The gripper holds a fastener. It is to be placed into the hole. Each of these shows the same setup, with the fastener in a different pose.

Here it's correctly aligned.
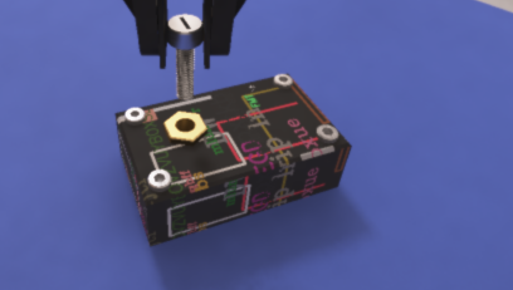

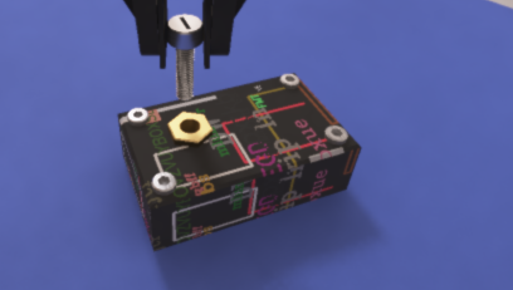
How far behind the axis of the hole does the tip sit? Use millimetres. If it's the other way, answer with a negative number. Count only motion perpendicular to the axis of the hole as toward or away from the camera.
3

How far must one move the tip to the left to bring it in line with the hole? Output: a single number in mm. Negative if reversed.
-2
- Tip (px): (184,95)
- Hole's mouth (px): (190,125)
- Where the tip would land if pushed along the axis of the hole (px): (184,119)

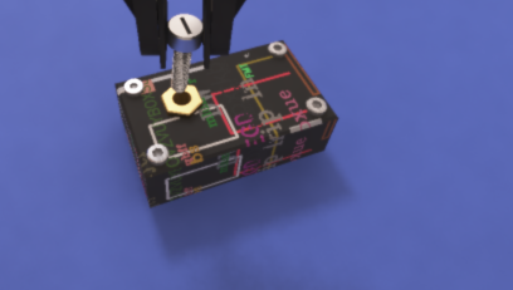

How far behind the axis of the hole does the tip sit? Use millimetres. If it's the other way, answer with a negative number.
-5

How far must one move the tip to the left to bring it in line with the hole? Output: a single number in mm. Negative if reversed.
-1
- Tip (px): (178,86)
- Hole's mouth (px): (181,98)
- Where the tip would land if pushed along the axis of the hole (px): (179,110)

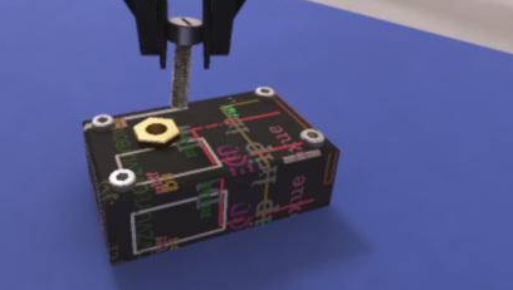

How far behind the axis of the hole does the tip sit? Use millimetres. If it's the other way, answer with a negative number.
3

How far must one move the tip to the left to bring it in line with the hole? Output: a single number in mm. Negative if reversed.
6
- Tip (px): (178,105)
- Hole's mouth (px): (156,128)
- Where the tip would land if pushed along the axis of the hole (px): (178,122)

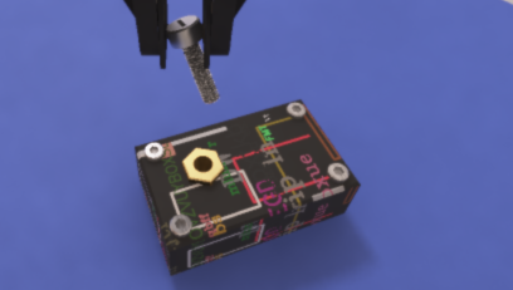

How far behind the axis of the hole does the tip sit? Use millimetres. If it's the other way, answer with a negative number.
4

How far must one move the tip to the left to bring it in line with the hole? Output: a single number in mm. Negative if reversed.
1
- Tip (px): (211,99)
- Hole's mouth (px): (203,163)
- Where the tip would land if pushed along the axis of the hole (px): (208,152)

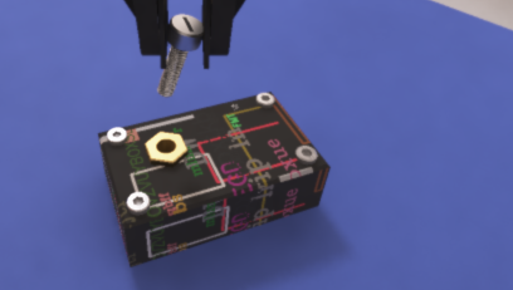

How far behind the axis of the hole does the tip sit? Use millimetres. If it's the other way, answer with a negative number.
4

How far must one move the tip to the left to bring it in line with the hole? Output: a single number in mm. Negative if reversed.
0
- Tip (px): (165,91)
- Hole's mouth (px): (166,146)
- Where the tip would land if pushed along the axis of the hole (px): (167,137)

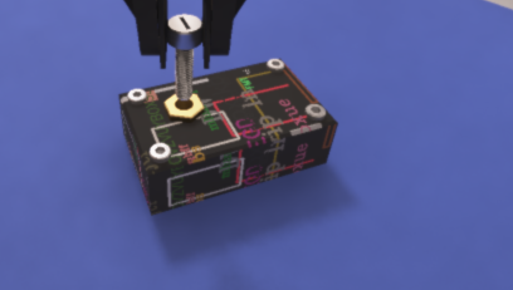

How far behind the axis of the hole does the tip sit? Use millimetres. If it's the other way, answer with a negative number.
-12

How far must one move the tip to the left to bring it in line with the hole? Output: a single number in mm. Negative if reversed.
0
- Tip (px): (183,95)
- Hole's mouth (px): (183,104)
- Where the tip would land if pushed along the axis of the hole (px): (184,129)

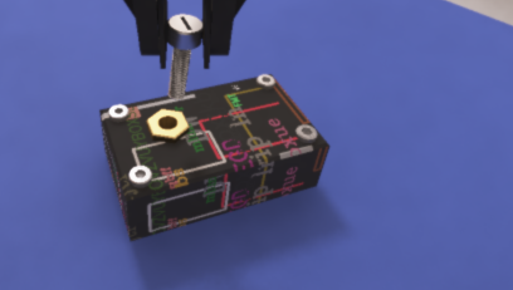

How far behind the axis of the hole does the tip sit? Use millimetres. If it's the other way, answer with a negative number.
-2

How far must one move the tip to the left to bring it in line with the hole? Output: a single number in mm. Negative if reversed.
2
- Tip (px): (176,94)
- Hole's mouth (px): (167,122)
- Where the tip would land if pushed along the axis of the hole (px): (175,127)
